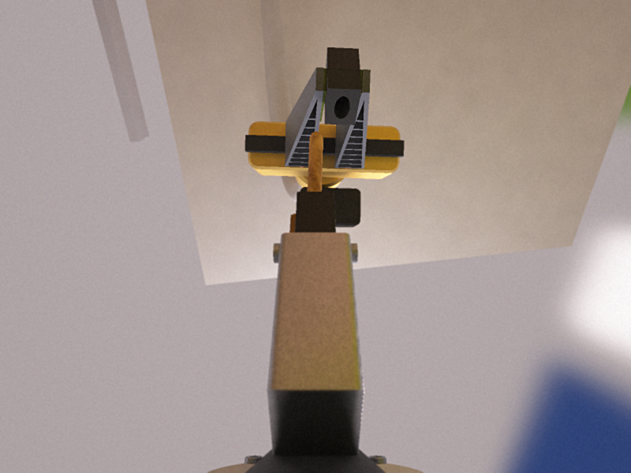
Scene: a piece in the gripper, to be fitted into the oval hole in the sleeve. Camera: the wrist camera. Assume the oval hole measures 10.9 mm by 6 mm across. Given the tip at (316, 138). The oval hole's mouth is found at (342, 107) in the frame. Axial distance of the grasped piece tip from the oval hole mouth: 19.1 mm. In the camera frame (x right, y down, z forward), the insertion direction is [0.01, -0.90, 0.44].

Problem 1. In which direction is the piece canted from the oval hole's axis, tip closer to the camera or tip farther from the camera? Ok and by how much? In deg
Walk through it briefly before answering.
If it were straight, the piece would be seen about 47° from end-on
It's seen about 54° from end-on
Its back end leans 54 - 47 = 7° farther from the camera, so its tip points closer to the camera
So: 7 deg closer
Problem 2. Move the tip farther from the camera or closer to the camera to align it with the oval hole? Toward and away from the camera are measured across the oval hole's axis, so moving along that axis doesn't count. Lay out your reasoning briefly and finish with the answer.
Tip at (316, 138), oval hole at (342, 107)
Gap along the axis ≈ 19.1 mm
Pushed straight in, it lands at (316, 100)
Its miss has a component of 8.0 px closer to the camera
Scale that way ≈ 2.06 px/mm
Offset = 8.0 / 2.06 = 3.9 mm
So: Farther
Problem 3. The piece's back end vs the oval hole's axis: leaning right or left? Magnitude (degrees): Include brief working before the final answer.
Tip at (316, 138)
10 mm back along its center line: (315, 163)
If it were straight, that would be at (316, 160)
The difference has a component of 0.9 px left
At about 2.87 px/mm, that's 0.9 / 2.87 = 0.3 mm
Its back end leans asin(0.3 / 10) = 2° that way, so its tip points right
So: 2 deg left
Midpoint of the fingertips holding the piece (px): (315, 216)
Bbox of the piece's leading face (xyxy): [311, 131, 321, 145]
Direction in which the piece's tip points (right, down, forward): [0.03, -0.95, 0.32]
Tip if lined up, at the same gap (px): (343, 145)
